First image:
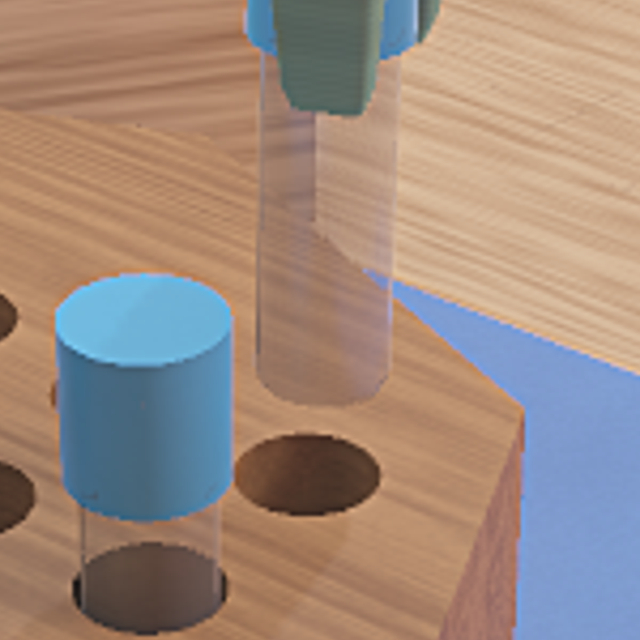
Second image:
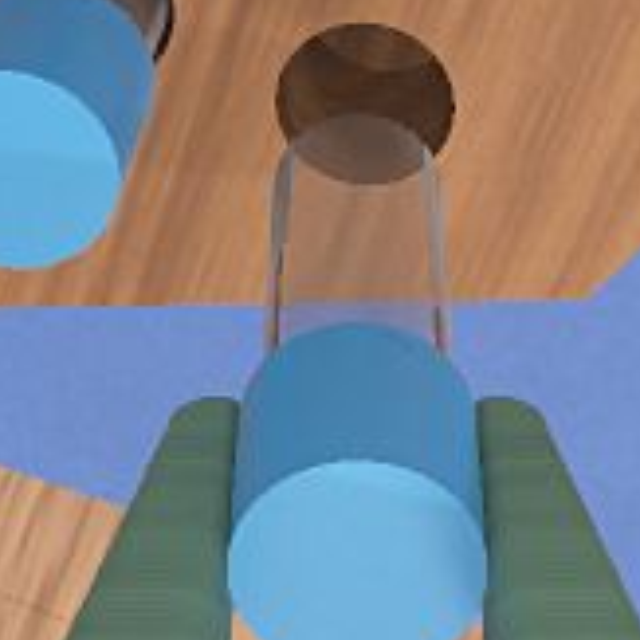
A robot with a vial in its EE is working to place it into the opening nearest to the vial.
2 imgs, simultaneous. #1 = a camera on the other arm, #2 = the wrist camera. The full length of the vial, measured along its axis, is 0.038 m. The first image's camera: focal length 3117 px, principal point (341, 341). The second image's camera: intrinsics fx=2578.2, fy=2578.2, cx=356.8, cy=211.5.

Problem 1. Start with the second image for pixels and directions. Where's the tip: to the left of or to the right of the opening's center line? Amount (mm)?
0 mm
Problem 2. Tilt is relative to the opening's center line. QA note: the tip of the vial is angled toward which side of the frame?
Left
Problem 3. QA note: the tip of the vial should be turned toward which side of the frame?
Right
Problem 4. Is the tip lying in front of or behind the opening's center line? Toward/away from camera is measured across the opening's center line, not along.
behind
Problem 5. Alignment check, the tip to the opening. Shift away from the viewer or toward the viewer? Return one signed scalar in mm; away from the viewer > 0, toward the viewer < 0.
-1
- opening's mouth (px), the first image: (307, 474)
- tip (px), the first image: (321, 379)
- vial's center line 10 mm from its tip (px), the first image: (325, 251)
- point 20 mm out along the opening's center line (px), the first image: (308, 232)
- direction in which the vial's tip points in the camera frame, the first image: [-0.03, 0.89, 0.45]
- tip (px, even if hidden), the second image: (357, 182)
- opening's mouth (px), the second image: (364, 105)
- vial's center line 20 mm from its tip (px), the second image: (357, 361)
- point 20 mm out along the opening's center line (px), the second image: (333, 268)
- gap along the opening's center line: 8 mm
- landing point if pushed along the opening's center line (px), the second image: (368, 120)
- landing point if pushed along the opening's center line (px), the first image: (321, 475)
